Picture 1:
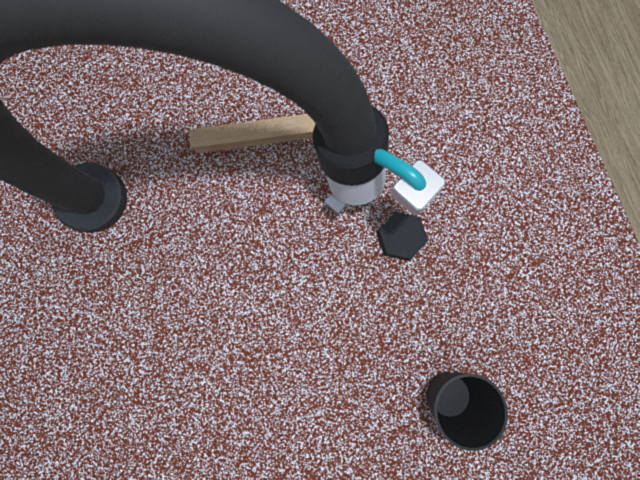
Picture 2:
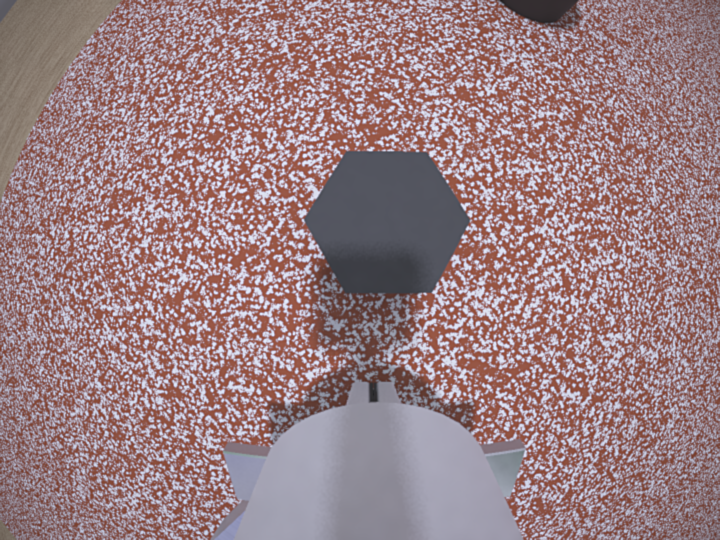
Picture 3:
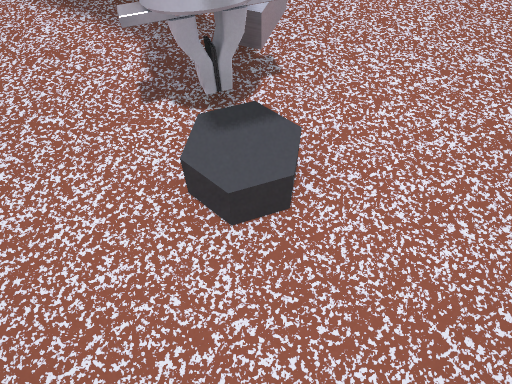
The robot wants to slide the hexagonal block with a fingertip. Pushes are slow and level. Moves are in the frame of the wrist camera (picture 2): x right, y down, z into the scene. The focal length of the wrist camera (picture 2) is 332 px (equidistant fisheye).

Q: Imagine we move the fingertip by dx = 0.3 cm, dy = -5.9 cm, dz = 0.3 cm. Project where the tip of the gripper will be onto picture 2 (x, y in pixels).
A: [381, 268]

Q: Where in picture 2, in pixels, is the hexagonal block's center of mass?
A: [386, 226]

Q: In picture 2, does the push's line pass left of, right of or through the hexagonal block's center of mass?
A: Through it

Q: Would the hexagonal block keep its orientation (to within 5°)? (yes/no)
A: yes

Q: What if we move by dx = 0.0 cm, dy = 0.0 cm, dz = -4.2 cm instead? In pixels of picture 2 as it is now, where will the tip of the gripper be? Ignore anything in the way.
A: [377, 450]

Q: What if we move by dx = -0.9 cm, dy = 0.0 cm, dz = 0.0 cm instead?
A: [352, 402]
